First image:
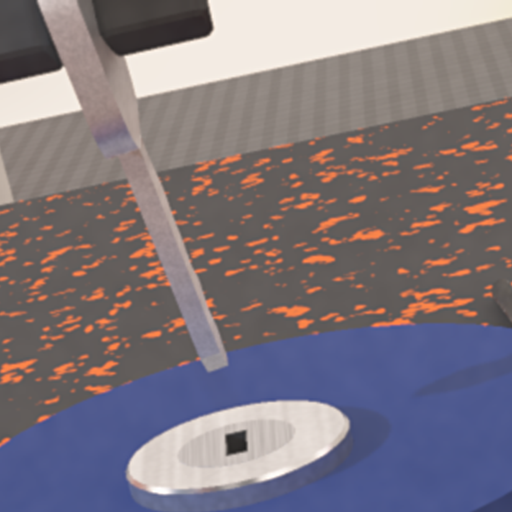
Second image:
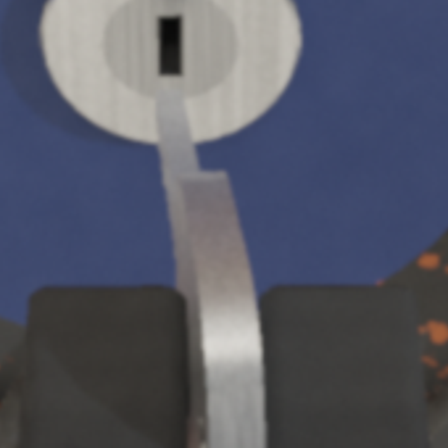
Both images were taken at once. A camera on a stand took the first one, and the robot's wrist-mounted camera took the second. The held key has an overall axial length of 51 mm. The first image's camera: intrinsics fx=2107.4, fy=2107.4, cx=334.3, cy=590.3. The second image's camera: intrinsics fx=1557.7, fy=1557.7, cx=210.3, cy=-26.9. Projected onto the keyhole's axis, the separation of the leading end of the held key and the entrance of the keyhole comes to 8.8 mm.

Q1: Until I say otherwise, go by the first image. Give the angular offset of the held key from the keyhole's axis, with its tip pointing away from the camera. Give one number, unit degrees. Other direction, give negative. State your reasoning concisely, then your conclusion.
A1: If it were straight, the held key would be seen about 73° from end-on
It's seen about 62° from end-on
Its tail end leans 73 - 62 = 11° toward the camera, so its tip points away from the camera
=> 11

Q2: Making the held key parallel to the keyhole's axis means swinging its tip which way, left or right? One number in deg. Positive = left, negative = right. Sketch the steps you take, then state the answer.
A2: Tip at (217, 363)
30 mm back along its center line: (115, 107)
If it were straight, that would be at (148, 81)
The difference has a component of 37.5 px left
At about 10.21 px/mm, that's 37.5 / 10.21 = 3.7 mm
Its tail end leans asin(3.7 / 30) = 7° that way, so its tip points right
=> 7

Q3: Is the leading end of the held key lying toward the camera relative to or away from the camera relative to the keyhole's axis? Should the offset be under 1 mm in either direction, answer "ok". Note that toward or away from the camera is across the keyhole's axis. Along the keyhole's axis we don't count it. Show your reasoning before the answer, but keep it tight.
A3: The first image: tip at (217, 363), keyhole at (236, 443)
The second image: tip at (167, 109), keyhole at (170, 45)
Let g be the gap along the axis, d the offset away from the first image's camera, and s the offset to the right in the first image
s ≈ 0.1 mm
In the first image it looks 8.5 mm out along the axis: 0.94 g + 0.33 d = 8.5
In the second image it looks 5.7 mm out along the axis: 0.59 g + 0.81 d + 0.09 s = 5.7
Solving: g = 8.8 mm, d = 0.6 mm
=> ok

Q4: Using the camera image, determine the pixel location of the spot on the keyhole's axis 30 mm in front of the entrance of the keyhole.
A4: (168, 168)

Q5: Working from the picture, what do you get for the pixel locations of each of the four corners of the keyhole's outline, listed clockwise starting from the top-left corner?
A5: (225, 434), (246, 429), (248, 451), (225, 456)

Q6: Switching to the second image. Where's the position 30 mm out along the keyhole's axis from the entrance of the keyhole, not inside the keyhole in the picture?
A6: (161, 272)

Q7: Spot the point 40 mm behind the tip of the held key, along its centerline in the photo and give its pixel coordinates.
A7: (217, 382)

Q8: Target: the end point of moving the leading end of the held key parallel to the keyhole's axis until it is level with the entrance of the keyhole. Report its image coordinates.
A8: (170, 51)

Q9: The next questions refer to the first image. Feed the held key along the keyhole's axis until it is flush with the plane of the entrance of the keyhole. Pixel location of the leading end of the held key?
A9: (236, 441)
